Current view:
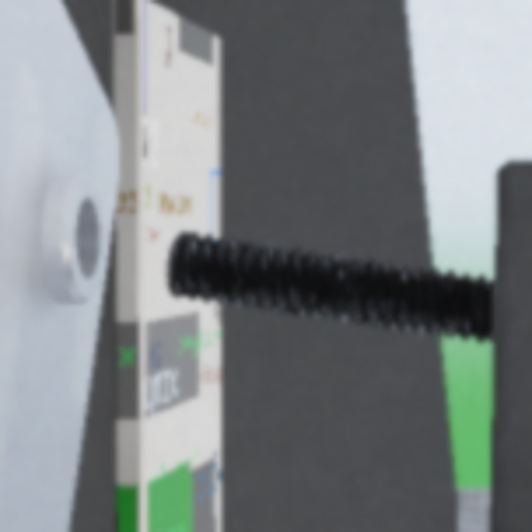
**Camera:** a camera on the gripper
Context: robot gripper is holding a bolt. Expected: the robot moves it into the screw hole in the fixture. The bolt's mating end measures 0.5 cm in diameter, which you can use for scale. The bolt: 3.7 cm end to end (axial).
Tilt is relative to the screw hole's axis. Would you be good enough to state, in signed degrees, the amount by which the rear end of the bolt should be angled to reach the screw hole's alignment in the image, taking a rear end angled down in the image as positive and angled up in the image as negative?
-8°

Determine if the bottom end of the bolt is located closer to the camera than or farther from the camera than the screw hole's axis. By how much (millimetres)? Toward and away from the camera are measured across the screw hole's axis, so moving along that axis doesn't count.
Farther, 2.2 mm

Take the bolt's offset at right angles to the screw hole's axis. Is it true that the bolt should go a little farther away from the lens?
No

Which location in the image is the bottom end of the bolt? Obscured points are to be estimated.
[177, 263]

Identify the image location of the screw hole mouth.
[88, 238]

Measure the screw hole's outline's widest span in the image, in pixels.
82 px

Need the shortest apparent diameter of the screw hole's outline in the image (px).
24 px

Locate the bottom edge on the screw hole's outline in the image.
[88, 279]

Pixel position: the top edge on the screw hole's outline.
[87, 196]

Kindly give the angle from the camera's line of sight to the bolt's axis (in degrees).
71°

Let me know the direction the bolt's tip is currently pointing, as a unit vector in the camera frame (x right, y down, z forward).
[-0.98, -0.14, 0.10]

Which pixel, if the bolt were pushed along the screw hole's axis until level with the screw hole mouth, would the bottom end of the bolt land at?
[97, 263]
